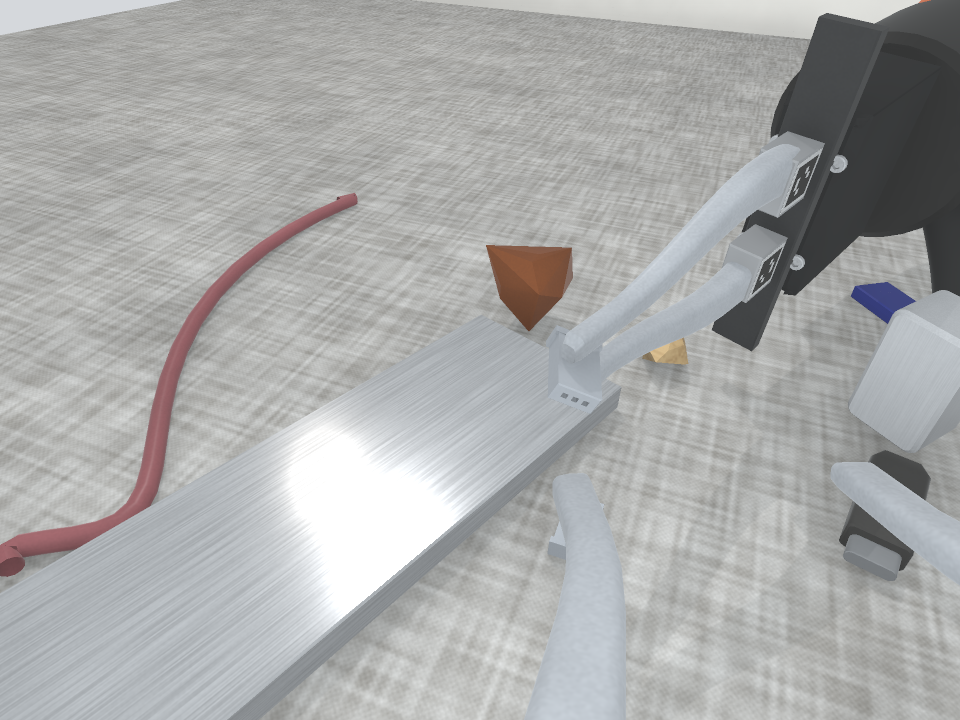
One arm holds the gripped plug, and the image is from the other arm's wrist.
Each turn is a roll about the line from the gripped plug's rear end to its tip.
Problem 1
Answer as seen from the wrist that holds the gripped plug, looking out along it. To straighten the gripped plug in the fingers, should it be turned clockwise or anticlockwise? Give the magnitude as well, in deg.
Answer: clockwise, 22°
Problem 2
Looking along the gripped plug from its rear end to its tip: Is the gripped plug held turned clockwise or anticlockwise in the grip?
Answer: anticlockwise
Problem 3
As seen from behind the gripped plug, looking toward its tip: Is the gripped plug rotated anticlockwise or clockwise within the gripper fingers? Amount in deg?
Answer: anticlockwise, 22°
